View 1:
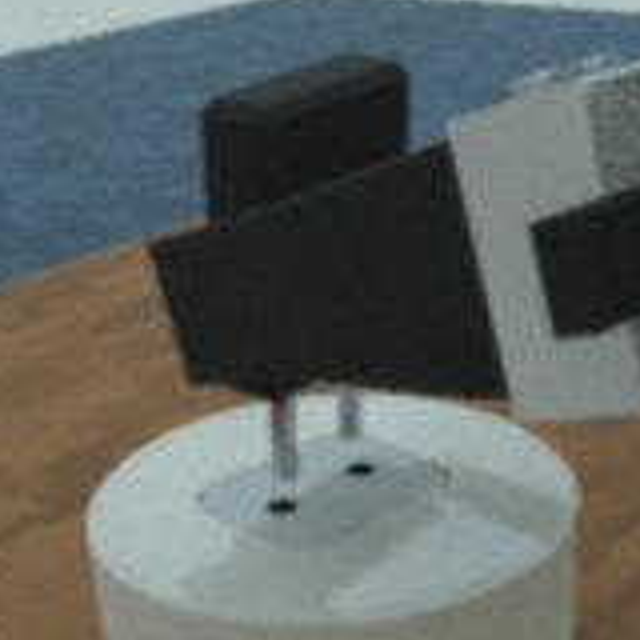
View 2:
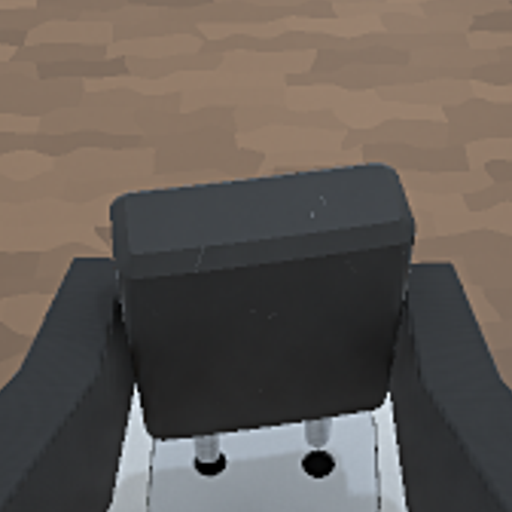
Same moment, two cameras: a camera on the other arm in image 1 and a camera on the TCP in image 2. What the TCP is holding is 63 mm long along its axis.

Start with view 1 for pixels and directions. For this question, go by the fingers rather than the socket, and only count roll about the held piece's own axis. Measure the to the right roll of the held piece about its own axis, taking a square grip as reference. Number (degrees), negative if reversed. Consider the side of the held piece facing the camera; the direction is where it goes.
+10.5
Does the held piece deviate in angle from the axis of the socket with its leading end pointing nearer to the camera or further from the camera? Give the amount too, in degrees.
further, 1.8 degrees
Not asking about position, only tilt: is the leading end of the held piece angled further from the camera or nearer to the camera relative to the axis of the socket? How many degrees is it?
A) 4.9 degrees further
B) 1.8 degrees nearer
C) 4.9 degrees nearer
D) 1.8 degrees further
D
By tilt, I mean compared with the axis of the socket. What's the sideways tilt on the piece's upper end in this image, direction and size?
Right, 2.0°
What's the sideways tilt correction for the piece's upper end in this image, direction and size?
Left, 2.0°
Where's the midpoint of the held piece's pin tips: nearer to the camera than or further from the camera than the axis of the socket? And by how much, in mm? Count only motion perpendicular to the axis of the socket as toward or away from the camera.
0.0 mm
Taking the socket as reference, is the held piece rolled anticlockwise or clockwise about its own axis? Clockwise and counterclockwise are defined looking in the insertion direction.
anticlockwise
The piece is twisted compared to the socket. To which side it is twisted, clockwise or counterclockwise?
Counterclockwise
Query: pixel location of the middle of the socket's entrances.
[322, 487]
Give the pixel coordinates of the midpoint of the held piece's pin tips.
[318, 456]
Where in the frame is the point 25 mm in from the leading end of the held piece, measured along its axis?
[314, 320]
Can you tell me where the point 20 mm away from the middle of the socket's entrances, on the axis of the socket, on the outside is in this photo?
[315, 381]
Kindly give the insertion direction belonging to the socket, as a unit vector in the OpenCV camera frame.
[0.07, 0.85, 0.53]
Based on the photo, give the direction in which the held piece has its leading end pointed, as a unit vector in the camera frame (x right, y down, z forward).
[0.03, 0.83, 0.56]
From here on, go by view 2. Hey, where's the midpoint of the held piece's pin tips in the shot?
[262, 446]
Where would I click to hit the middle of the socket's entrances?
[264, 463]
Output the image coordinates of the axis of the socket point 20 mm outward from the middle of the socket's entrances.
[263, 403]
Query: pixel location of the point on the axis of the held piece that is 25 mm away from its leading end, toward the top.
[262, 370]
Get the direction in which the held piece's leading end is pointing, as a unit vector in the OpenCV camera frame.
[-0.01, 0.79, 0.61]
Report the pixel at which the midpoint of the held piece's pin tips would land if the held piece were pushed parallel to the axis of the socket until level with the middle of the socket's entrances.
[262, 462]
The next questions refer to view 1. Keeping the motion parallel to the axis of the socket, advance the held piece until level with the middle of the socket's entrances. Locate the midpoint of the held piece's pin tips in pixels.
[320, 487]
